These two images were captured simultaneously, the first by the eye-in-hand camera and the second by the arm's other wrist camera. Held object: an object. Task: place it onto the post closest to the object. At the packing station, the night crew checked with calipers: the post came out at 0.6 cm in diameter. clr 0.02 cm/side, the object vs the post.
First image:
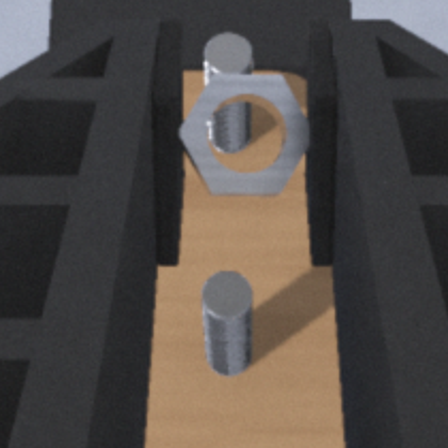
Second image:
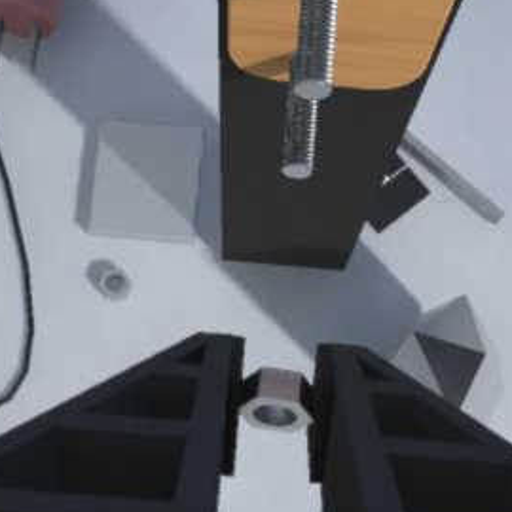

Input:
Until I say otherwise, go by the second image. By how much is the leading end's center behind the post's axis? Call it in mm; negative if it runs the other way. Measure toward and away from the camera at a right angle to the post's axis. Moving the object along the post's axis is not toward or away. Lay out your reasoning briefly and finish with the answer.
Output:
The second image: leading end at (279, 384), post at (312, 91)
The first image: leading end at (243, 139), post at (227, 294)
Let g be the gap along the axis, d the offset away from the second image's camera, and s the offset to the right in the second image
s ≈ -1.7 mm
In the second image it looks 40.0 mm out along the axis: 0.88 g + 0.48 d = 40.0
In the first image it looks 12.9 mm out along the axis: 0.32 g + 0.95 d - 0.02 s = 12.9
Solving: g = 46.6 mm, d = -2.2 mm
=> -2.2
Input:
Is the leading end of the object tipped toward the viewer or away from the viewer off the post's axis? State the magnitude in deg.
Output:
away, 19°
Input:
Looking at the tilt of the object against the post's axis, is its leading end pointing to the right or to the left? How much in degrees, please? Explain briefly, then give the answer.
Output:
Leading end at (279, 384)
10 mm back along its center line: (270, 446)
If it were straight, that would be at (273, 453)
The difference has a component of 3.2 px to the left
At about 7.12 px/mm, that's 3.2 / 7.12 = 0.4 mm
Its tail end leans asin(0.4 / 10) = 2° that way, so its leading end points to the right
=> right, 2°
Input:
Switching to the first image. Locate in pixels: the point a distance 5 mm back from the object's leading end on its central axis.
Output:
(246, 133)
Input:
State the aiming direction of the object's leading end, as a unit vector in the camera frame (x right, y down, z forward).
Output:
[-0.06, 0.09, 0.99]
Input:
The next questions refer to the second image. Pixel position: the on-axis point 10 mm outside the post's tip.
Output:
(308, 151)
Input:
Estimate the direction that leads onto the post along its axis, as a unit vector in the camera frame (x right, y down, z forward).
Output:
[0.07, -0.99, 0.15]
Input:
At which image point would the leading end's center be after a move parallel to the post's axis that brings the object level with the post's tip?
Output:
(301, 81)
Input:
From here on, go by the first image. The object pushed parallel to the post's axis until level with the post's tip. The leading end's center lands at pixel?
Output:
(243, 315)
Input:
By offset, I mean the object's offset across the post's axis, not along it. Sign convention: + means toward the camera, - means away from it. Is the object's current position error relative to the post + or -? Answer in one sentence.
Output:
The error is +.
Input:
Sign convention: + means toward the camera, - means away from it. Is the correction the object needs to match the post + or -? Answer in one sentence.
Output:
The correction is -.
